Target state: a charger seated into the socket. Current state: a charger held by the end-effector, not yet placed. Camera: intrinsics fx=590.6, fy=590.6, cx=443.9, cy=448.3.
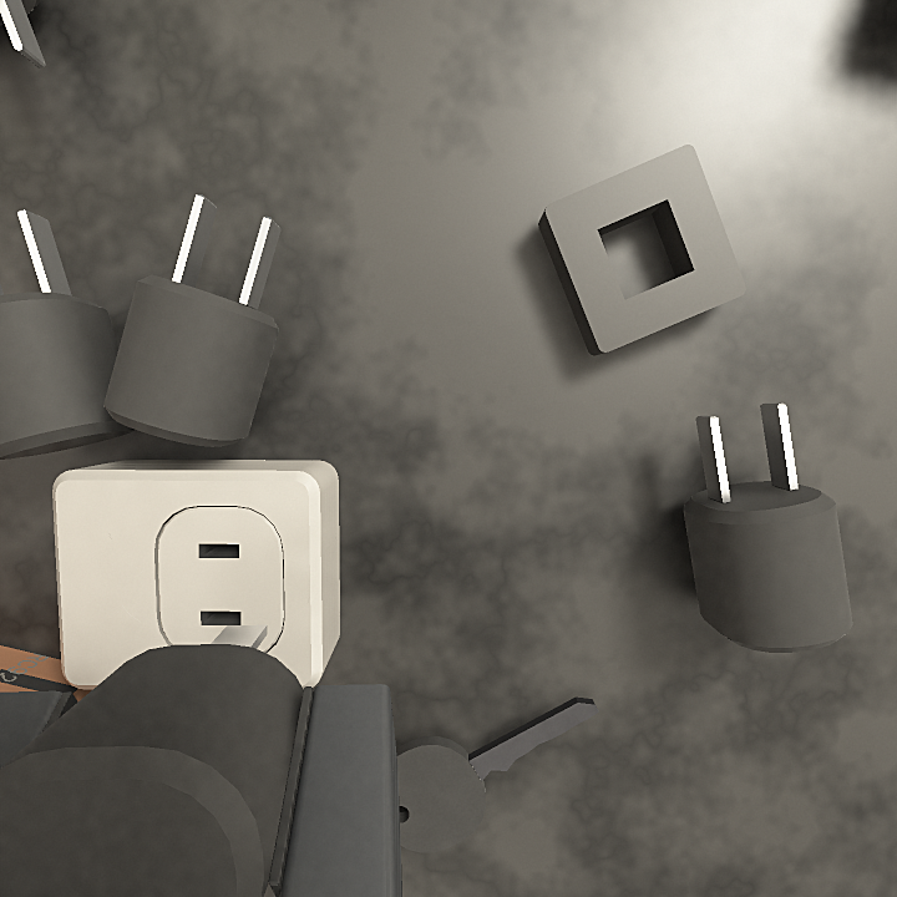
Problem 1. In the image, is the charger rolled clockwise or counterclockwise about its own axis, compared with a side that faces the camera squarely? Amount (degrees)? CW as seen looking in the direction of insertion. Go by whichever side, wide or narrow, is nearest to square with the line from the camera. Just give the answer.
Counterclockwise, 36°
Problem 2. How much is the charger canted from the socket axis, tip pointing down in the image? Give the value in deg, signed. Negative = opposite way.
0
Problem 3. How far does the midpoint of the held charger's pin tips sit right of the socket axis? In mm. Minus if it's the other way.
10.4
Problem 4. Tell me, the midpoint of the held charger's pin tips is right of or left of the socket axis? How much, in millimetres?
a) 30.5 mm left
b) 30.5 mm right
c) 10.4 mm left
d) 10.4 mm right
d
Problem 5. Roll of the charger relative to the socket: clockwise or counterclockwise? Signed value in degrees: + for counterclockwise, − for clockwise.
1
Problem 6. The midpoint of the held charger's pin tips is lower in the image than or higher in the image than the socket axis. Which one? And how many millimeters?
Lower, 8.6 mm
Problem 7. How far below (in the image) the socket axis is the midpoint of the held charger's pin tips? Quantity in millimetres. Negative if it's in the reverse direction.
8.6
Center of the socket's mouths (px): (219, 584)
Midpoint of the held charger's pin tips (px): (249, 667)
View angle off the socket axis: 27°
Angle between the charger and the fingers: 32°
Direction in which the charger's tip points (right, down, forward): [-0.02, -0.08, 1.00]
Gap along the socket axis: 15.3 mm
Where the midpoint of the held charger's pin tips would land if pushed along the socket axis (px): (277, 630)
